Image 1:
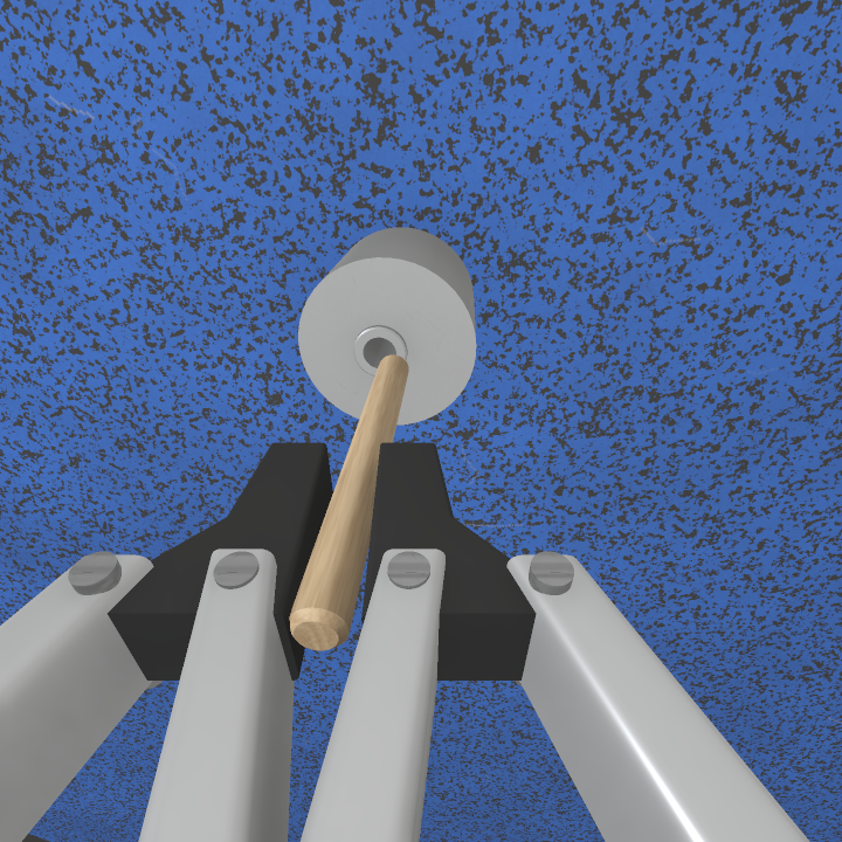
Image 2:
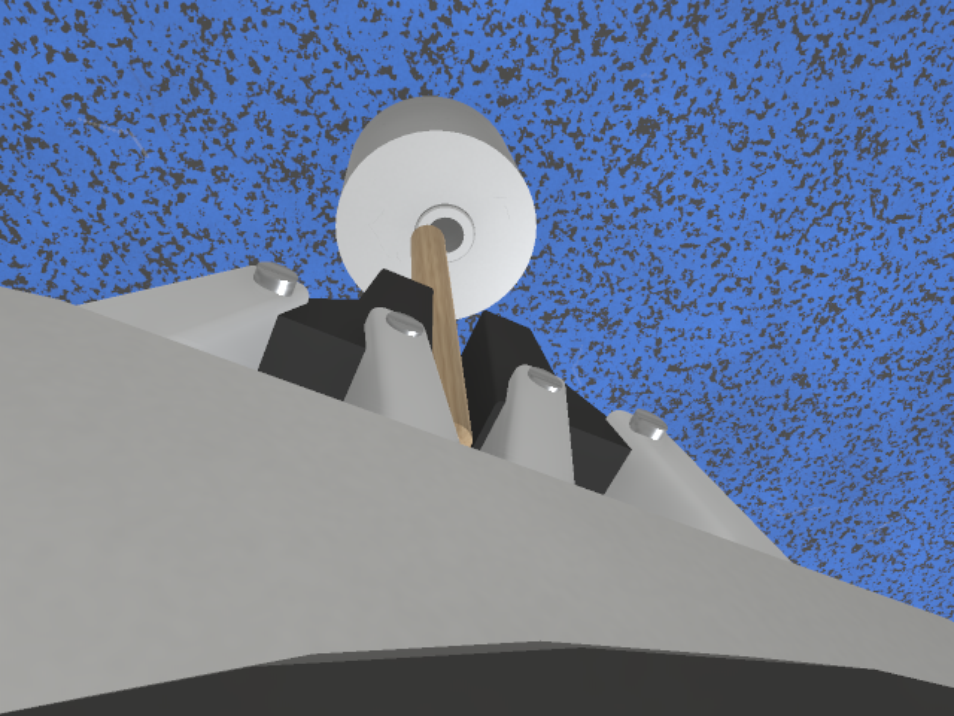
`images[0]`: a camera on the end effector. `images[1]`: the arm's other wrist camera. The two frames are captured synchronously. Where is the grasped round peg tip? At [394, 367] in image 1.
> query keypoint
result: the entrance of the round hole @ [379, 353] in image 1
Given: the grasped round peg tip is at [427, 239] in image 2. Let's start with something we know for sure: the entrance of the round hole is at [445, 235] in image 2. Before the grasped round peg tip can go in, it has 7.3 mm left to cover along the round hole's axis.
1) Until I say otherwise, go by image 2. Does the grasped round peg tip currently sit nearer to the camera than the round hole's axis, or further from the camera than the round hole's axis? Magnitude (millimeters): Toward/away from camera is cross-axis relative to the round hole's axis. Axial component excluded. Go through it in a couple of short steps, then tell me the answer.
Image 2: tip at [427, 239], round hole at [445, 235]
Image 1: tip at [394, 367], round hole at [379, 353]
Let g be the gap along the axis, d the offset away from image 2's camera, and s the offset to the right in image 2
s ≈ -3.8 mm
In image 2 it looks 0.3 mm out along the axis: 0.35 g + 0.93 d + 0.03 s = 0.3
In image 1 it looks 1.7 mm out along the axis: 0.42 g - 0.58 d + 0.7 s = 1.7
Solving: g = 7.2 mm, d = -2.3 mm
So: 2.3 mm nearer
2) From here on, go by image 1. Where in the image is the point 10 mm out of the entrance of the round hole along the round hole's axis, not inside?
[373, 370]
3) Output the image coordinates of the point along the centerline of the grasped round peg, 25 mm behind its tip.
[378, 422]
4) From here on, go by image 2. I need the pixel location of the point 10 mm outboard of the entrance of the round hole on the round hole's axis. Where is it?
[447, 252]
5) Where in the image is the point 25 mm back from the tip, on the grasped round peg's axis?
[431, 290]
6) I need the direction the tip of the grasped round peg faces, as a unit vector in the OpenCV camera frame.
[-0.11, -0.49, 0.86]
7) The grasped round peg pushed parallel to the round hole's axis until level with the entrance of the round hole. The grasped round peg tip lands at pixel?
[426, 227]
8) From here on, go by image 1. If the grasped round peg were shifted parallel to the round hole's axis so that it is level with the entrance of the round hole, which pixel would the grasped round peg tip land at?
[398, 354]
